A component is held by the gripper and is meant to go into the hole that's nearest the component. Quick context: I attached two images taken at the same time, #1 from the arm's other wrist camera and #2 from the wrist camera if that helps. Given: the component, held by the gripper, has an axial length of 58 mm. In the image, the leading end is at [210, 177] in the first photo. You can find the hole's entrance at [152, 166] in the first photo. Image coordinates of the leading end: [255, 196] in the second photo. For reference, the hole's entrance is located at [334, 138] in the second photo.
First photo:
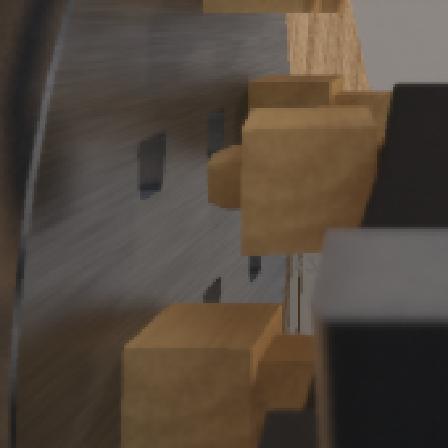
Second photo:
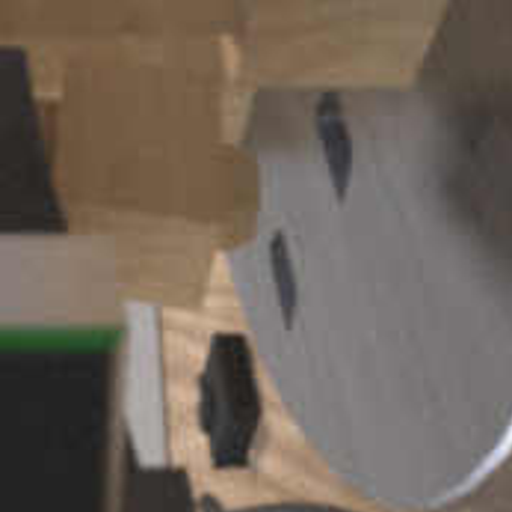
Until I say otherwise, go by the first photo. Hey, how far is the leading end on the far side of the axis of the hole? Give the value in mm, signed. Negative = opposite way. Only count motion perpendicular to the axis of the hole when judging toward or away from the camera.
-8
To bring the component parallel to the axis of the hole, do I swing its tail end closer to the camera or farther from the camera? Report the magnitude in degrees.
10° closer
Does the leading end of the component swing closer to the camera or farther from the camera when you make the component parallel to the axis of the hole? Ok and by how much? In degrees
10° farther
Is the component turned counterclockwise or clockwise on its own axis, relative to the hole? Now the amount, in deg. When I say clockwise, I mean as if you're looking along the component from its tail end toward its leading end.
2° counterclockwise
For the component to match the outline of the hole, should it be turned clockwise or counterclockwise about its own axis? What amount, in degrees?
2° clockwise
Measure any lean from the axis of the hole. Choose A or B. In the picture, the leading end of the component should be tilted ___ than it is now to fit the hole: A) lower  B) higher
B
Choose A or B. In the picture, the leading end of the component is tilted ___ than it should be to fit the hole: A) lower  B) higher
A
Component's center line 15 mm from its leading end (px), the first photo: [307, 174]
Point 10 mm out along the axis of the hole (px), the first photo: [212, 166]
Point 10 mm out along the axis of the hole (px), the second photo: [257, 139]
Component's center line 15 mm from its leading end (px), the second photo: [134, 180]
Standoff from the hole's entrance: 12 mm
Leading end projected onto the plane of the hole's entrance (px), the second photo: [353, 195]
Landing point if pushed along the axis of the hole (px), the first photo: [133, 177]
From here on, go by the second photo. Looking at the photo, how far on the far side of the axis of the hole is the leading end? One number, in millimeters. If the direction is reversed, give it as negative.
-5
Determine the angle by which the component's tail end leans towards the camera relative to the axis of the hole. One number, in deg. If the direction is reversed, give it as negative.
-6
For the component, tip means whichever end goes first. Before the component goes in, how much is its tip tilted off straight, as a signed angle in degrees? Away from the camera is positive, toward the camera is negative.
-6°
